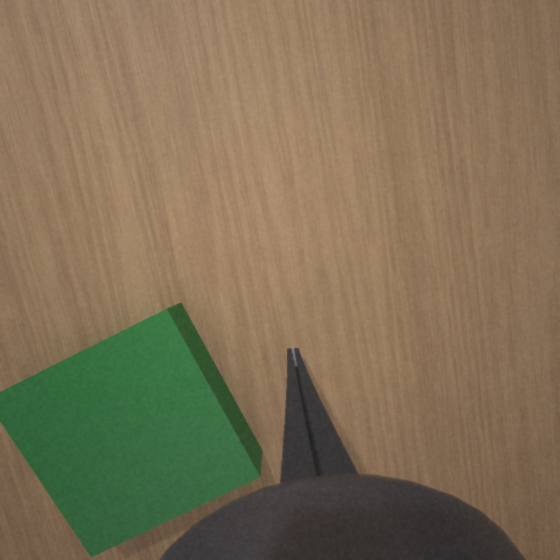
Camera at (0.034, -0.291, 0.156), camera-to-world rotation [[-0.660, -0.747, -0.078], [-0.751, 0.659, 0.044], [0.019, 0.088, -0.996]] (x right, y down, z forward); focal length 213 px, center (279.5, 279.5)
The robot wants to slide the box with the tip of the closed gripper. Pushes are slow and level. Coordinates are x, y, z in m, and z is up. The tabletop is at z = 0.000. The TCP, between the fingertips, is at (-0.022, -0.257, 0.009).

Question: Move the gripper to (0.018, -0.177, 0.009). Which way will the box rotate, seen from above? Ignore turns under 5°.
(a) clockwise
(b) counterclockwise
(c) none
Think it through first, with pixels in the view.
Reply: The push goes from (292, 352) to (171, 384).
In the view, it goes mostly left.
The center of mass is at (137, 427).
The push's line passes above the center of mass.
Pushing left, above the center of mass, turns it counterclockwise.
Answer: b
